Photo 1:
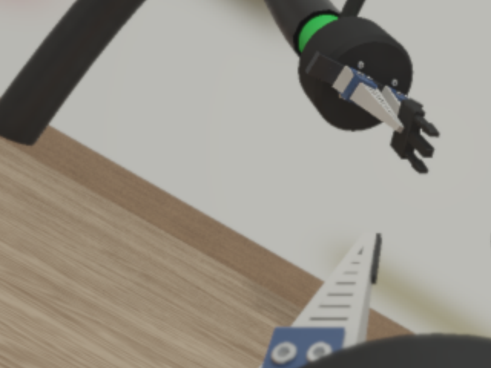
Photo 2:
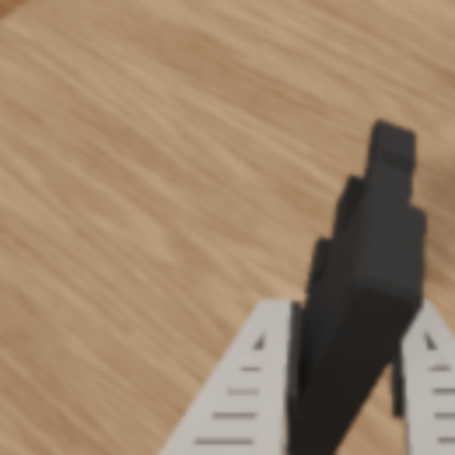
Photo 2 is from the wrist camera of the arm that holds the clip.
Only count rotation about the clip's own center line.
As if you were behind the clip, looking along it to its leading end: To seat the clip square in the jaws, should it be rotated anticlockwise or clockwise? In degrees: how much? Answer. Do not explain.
Anticlockwise, 21°
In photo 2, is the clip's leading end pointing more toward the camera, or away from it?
Away
